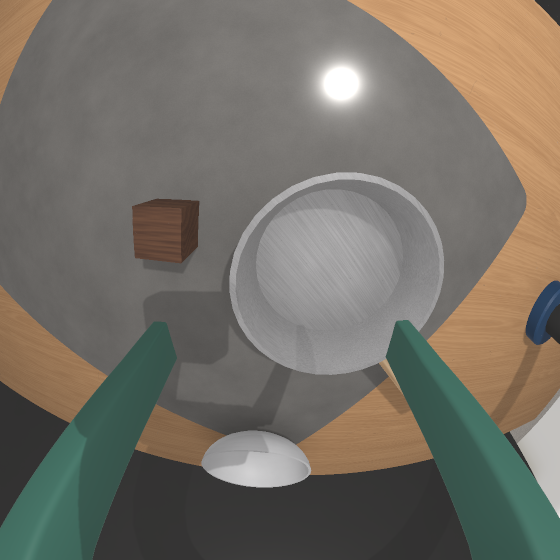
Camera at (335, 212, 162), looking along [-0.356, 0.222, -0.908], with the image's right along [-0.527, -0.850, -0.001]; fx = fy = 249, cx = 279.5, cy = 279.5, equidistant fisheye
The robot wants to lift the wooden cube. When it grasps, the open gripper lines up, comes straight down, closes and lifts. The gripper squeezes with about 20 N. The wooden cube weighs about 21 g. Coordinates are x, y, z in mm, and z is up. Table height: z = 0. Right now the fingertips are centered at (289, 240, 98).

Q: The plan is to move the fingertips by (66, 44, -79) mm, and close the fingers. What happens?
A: It's held firmly, and lifts cleanly.
